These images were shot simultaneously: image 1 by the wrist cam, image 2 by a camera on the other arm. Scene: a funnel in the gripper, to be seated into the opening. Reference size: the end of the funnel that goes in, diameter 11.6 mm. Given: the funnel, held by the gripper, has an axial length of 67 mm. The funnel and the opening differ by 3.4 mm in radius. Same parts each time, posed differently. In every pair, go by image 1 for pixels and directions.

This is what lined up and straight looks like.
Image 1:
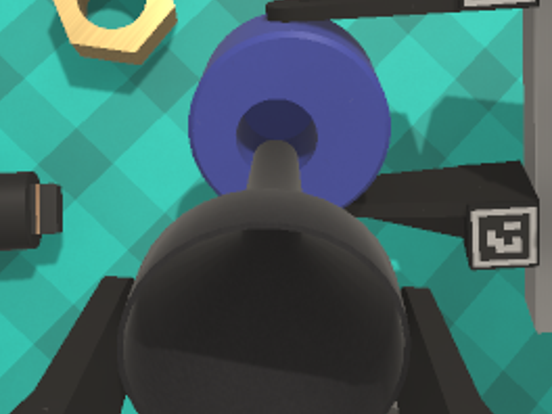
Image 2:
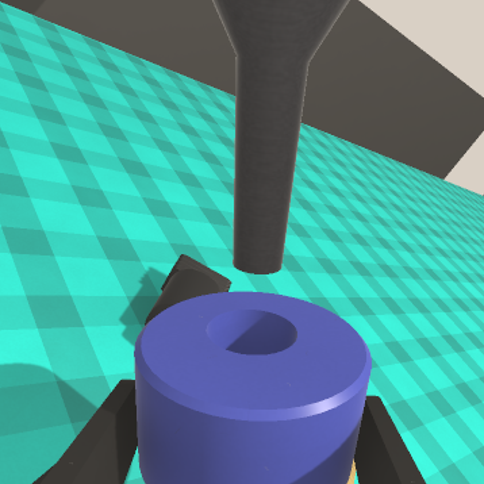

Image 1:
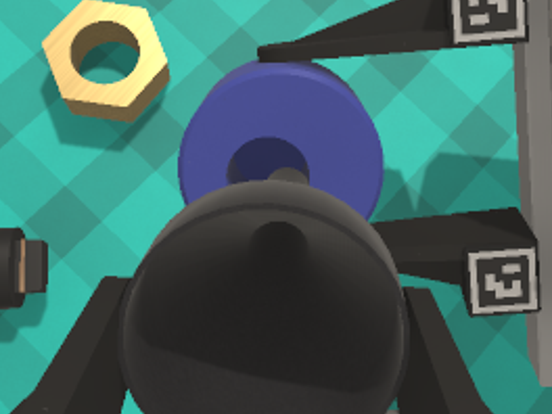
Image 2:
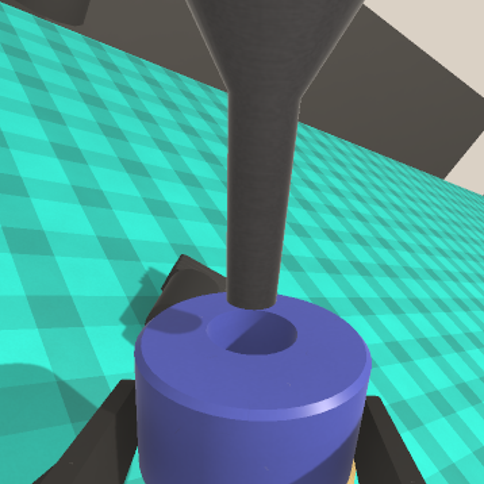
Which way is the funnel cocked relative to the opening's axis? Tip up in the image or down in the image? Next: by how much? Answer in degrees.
Up, 1°
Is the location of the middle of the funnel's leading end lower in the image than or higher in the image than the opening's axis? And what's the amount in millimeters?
Lower, 0.2 mm
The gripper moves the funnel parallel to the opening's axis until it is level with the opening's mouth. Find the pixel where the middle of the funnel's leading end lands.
(287, 177)
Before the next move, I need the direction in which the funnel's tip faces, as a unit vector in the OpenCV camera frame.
[-0.03, -0.21, 0.98]

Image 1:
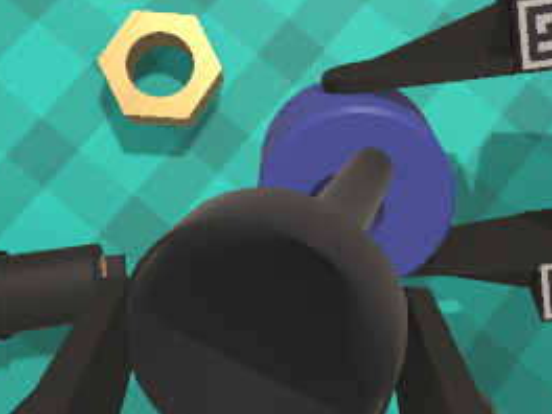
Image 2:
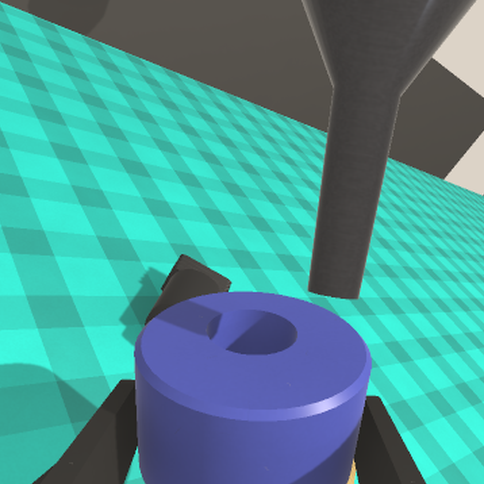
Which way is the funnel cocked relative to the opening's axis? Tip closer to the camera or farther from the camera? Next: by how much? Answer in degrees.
Farther, 5°
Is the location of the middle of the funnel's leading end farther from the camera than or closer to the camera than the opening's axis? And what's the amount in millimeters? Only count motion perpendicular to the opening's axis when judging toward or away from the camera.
Closer, 13.7 mm
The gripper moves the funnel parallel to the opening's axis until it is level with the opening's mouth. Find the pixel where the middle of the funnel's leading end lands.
(365, 148)
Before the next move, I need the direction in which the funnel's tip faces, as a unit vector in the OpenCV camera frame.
[0.26, -0.30, 0.92]
